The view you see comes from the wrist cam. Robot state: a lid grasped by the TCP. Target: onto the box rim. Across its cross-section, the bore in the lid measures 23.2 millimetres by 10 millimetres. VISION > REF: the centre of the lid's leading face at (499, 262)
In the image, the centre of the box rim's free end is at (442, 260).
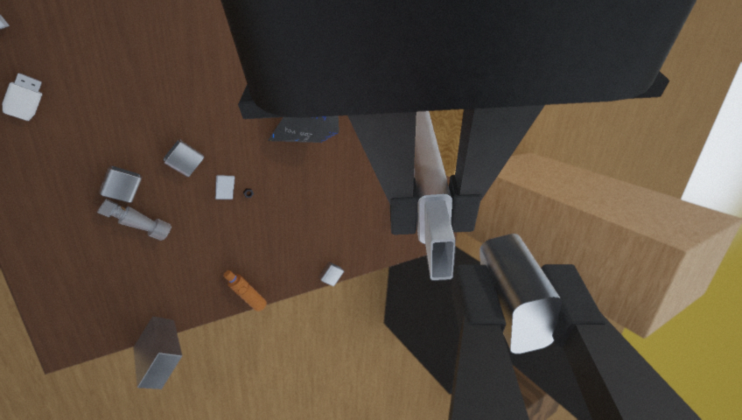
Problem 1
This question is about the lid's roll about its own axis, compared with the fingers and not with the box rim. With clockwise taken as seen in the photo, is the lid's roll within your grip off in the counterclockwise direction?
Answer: Yes

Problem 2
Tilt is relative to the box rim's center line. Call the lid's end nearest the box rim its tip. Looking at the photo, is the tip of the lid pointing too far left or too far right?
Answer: It's pointing too far left.

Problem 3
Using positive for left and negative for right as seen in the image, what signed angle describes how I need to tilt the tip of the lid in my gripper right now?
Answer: -7.9°

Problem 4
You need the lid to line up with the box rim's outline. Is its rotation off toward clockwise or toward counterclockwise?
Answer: It's off toward counterclockwise.

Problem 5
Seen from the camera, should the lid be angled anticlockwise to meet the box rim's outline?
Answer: No

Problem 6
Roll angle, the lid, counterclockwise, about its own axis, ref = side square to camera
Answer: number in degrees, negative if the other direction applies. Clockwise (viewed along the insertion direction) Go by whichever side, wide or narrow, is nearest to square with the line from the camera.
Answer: -18.8

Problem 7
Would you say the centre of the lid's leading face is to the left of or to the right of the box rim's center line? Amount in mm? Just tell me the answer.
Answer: Right, 19.0 mm
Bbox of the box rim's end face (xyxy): [430, 238, 455, 280]
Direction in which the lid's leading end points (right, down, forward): [-0.14, -0.62, 0.77]
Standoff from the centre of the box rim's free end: 5.2 mm
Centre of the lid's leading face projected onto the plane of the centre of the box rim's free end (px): (495, 252)
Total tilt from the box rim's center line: 8.2°
